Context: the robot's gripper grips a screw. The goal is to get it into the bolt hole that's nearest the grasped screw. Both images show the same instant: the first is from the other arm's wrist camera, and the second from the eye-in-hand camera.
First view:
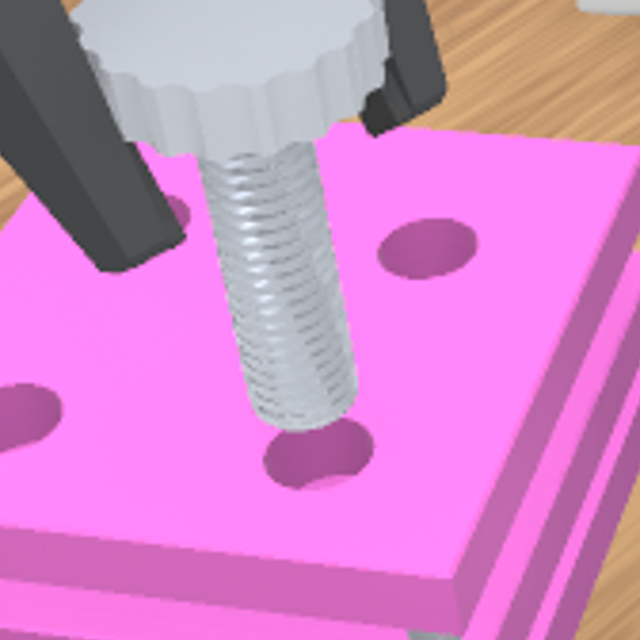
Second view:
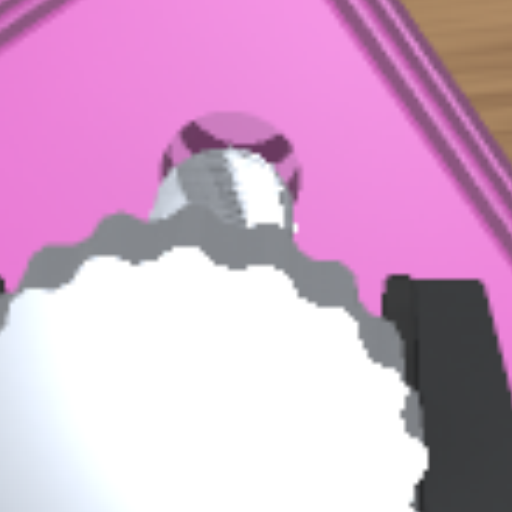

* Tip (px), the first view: (304, 395)
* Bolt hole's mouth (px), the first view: (319, 452)
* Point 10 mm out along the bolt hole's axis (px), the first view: (298, 368)
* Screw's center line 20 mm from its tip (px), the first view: (270, 223)
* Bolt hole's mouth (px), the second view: (230, 177)
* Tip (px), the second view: (224, 213)
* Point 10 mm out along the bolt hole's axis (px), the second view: (222, 230)
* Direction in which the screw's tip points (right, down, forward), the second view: [0.00, -0.27, 0.96]
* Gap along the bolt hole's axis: 6.8 mm
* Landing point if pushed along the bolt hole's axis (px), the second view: (229, 179)
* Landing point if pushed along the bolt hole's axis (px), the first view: (318, 452)

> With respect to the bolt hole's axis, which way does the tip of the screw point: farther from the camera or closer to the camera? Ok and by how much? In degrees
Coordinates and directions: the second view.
4.2° farther

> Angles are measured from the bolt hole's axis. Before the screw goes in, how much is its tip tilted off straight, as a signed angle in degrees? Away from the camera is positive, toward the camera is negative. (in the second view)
+4.2°

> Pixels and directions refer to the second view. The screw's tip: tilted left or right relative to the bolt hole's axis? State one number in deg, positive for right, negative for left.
0.6
